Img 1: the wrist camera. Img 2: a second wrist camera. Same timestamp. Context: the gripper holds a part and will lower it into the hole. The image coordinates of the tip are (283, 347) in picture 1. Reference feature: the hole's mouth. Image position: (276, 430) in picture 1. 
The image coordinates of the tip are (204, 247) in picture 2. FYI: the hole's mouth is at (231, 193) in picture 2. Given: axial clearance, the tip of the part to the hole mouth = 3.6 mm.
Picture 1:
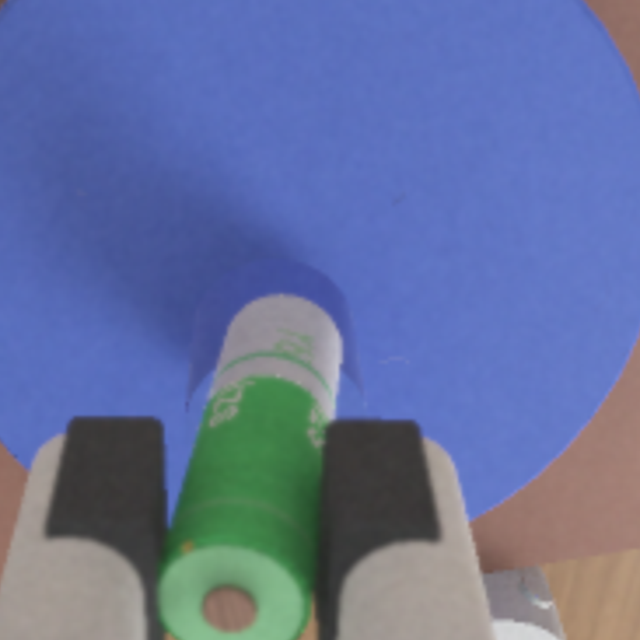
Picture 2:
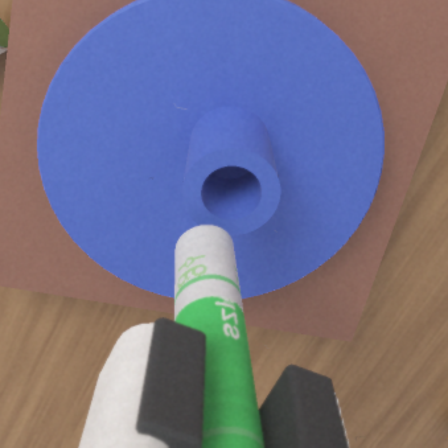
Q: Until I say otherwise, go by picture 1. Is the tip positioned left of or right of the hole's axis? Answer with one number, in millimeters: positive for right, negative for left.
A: 1.3
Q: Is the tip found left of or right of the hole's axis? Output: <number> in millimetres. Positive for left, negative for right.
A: -1.3
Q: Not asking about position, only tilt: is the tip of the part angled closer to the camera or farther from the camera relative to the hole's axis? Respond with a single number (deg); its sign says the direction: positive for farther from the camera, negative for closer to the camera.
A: 2
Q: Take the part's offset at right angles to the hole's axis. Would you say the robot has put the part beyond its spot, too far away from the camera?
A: No
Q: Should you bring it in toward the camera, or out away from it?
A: Out away from it
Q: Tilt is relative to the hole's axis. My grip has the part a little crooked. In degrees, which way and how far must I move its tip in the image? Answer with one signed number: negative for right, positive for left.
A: 7°
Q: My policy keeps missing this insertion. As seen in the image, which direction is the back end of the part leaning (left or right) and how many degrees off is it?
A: Left, 7 degrees
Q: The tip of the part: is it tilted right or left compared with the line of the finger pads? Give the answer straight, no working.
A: right
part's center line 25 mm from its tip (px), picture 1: (261, 454)
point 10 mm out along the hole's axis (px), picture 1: (277, 473)
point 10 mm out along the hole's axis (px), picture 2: (232, 218)
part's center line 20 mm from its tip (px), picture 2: (209, 320)
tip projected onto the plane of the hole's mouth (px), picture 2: (205, 237)
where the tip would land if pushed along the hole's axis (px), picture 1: (283, 333)
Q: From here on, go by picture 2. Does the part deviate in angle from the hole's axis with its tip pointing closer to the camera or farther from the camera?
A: closer
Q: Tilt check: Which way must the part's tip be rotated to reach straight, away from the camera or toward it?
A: The tip must be rotated 4° away from the camera.
